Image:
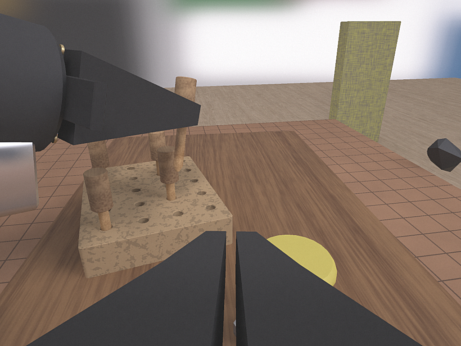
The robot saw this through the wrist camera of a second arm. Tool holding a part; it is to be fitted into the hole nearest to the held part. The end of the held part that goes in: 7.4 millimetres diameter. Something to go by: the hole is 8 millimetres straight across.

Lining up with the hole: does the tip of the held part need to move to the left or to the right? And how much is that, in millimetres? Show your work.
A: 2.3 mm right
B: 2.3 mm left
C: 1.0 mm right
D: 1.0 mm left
Lower end at [177, 171], hole at [178, 213]
Gap along the axis ≈ 34.4 mm
Pushed straight in, it lands at [180, 209]
Its miss has a component of 2.9 px to the right
Scale that way ≈ 1.26 px/mm
Offset = 2.9 / 1.26 = 2.3 mm
Answer: B

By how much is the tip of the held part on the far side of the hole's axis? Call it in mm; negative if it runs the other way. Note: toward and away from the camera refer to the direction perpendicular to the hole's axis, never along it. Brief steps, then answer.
Lower end at [177, 171], hole at [178, 213]
Gap along the axis ≈ 34.4 mm
Pushed straight in, it lands at [180, 209]
Its miss has a component of 3.2 px further from the camera
Scale that way ≈ 0.64 px/mm
Offset = 3.2 / 0.64 = 5.0 mm
Answer: 5.0

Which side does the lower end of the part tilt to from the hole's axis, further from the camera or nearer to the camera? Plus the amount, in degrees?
15° nearer
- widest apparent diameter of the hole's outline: 10 px
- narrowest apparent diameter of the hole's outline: 5 px
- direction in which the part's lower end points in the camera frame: [-0.12, 0.98, 0.13]
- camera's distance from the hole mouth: 26.3 cm
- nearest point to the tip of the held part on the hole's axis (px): [174, 174]
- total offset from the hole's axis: 5.5 mm
